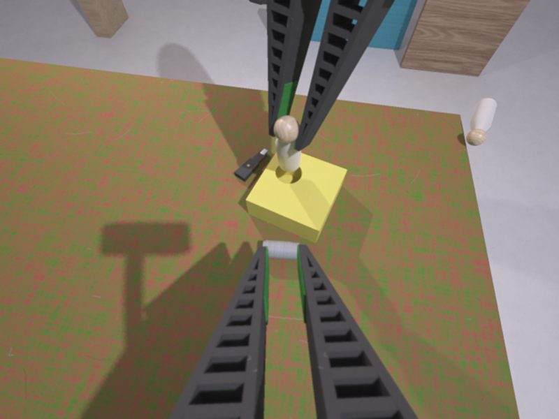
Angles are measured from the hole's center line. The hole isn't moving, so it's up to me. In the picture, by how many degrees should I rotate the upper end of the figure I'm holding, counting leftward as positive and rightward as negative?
-3°
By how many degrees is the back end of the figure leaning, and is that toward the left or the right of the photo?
3°, toward the left.
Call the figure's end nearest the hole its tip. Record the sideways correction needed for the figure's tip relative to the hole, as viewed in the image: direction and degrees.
Left, 3°
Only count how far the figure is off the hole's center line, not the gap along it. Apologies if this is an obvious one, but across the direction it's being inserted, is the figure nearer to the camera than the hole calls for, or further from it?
further
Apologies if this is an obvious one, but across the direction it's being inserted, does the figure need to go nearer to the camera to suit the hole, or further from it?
nearer
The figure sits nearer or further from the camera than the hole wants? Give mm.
Further, 4.1 mm.
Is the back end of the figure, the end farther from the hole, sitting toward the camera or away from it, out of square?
Toward the camera
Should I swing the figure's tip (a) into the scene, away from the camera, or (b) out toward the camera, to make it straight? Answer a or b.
b
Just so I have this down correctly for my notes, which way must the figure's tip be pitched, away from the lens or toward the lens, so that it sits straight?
Toward
